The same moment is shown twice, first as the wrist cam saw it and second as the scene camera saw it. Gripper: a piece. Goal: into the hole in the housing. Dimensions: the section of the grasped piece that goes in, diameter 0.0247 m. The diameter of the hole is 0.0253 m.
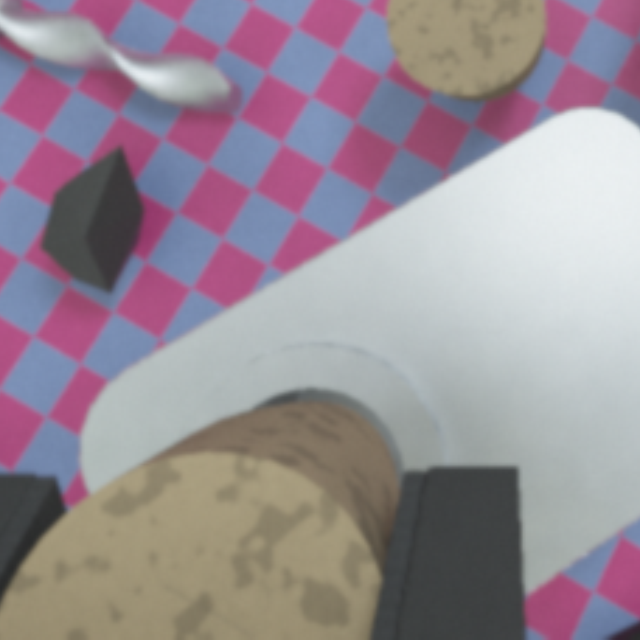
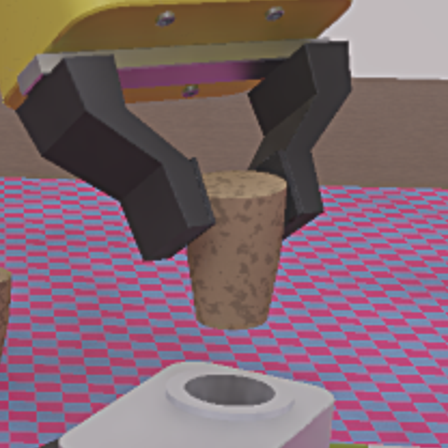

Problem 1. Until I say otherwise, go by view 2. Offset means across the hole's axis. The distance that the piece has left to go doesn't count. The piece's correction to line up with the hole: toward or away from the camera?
Away

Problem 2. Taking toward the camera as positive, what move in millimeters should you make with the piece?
-8.6 mm

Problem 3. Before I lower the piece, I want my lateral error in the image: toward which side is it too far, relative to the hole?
The left.

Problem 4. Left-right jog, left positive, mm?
-1.2 mm

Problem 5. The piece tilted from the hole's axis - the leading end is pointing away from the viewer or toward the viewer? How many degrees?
3° away

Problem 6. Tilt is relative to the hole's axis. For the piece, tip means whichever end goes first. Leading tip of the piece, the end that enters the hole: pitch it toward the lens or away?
Toward the lens

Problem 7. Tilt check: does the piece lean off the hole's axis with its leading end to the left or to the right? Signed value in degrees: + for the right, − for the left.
3
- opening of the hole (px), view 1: (303, 495)
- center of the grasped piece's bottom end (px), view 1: (304, 499)
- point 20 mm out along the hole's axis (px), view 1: (249, 552)
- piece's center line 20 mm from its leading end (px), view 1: (254, 571)
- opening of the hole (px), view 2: (229, 390)
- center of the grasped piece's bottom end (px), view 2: (231, 317)
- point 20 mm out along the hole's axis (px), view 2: (235, 321)
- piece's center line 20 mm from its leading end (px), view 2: (233, 246)
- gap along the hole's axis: 23.9 mm
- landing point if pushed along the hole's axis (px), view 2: (224, 400)
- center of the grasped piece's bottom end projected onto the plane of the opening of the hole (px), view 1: (357, 442)
